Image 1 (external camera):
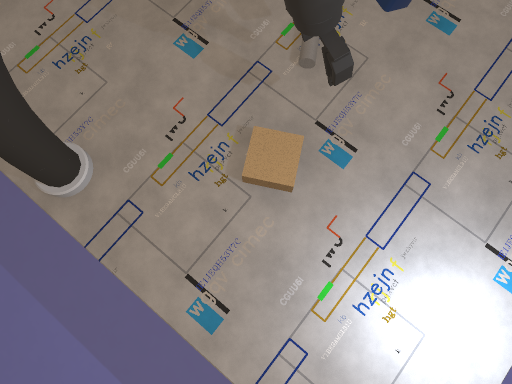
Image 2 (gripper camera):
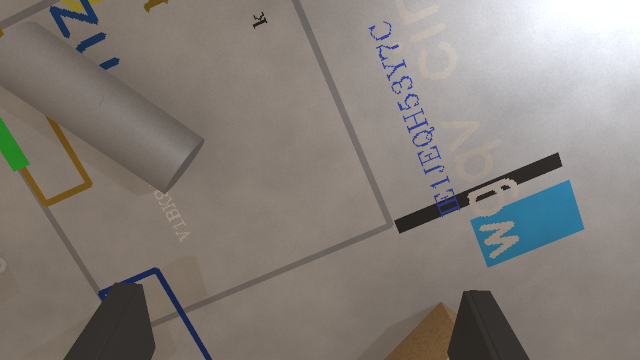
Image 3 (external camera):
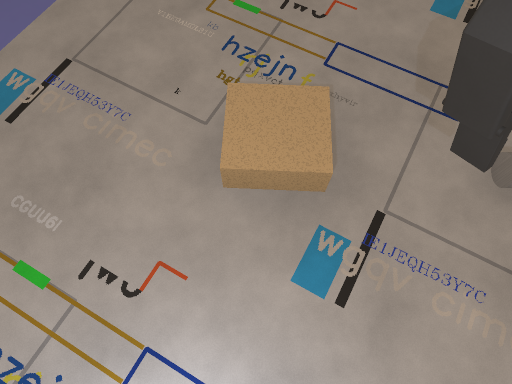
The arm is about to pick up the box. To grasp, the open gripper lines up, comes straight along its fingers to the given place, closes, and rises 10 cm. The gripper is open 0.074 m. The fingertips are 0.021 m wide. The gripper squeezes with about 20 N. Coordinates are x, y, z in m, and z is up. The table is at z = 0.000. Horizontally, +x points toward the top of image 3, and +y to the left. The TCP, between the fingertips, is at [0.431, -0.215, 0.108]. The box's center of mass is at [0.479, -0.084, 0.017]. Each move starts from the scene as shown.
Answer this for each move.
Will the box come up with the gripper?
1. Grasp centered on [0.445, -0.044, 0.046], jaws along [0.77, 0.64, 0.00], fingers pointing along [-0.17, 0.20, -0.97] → No
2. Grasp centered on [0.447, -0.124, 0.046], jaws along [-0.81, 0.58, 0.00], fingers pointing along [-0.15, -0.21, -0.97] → No
